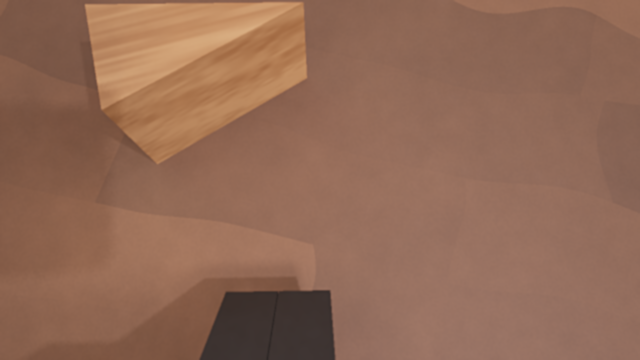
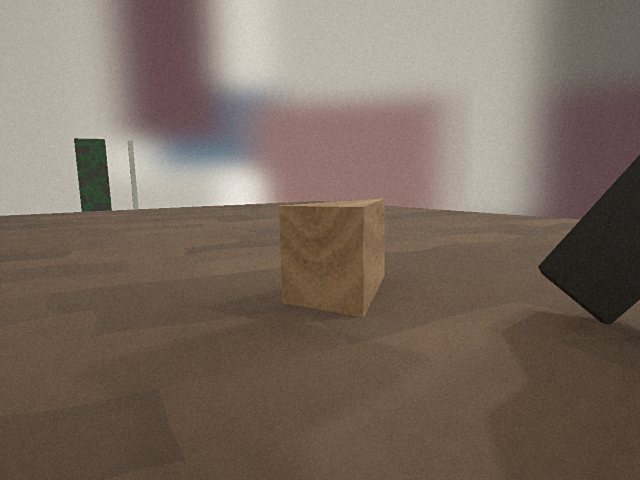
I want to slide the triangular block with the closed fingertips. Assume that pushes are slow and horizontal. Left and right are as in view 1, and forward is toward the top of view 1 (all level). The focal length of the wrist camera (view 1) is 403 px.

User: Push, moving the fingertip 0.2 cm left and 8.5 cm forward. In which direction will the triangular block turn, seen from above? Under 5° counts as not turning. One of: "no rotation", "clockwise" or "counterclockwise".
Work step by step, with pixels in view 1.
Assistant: The push goes from (280, 325) to (283, 55).
In view 1, it goes mostly up.
The center of mass is at (186, 76). Projected to the push's height, it's at (193, 89).
The push's line passes right of the center of mass.
Pushing up, right of the center of mass, turns it counterclockwise.
Answer: counterclockwise

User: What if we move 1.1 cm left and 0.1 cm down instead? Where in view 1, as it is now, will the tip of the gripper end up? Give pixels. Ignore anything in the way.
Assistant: (240, 325)
